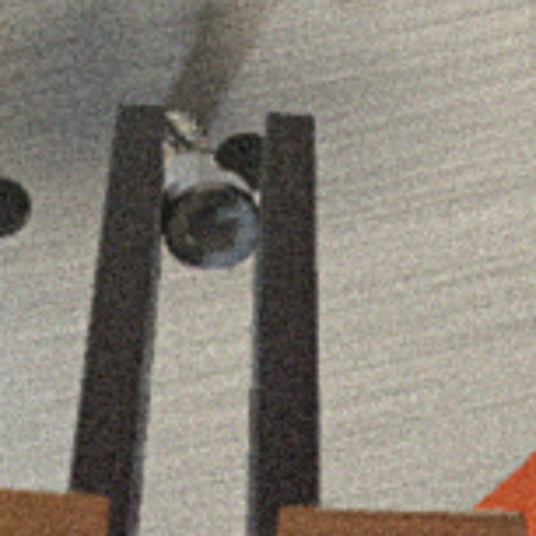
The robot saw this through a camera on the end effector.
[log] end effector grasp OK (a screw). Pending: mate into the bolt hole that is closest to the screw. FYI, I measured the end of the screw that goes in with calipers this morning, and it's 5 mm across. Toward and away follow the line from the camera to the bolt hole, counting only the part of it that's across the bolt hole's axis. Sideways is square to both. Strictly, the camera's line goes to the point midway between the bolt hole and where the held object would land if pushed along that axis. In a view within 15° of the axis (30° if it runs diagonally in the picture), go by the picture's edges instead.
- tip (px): (176, 136)
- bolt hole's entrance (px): (244, 163)
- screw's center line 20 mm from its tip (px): (208, 216)
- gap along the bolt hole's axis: 0 mm
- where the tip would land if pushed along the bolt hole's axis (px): (175, 135)
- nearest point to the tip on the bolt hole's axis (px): (245, 164)

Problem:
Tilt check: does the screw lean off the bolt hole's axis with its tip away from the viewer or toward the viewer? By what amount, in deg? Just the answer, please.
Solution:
0°

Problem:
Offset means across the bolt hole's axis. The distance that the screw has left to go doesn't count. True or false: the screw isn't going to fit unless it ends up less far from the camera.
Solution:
False
